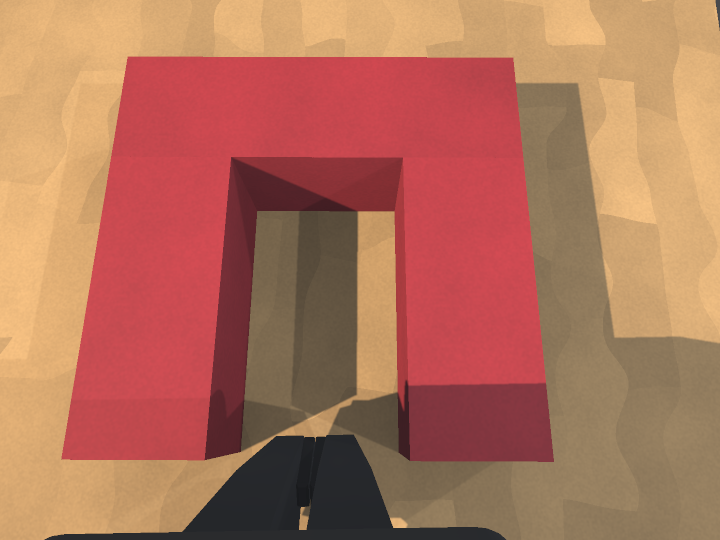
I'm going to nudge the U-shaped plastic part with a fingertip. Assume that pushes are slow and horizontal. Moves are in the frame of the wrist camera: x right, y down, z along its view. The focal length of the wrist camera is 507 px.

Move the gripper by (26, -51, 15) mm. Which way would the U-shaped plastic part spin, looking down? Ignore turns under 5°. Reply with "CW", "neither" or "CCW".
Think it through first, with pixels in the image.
The push goes from (315, 445) to (422, 223).
In the image, it goes mostly up.
The center of mass is at (320, 234). Projected to the push's height, it's at (321, 239).
The push's line passes right of the center of mass.
Pushing up, right of the center of mass, turns it counterclockwise.
Answer: CCW
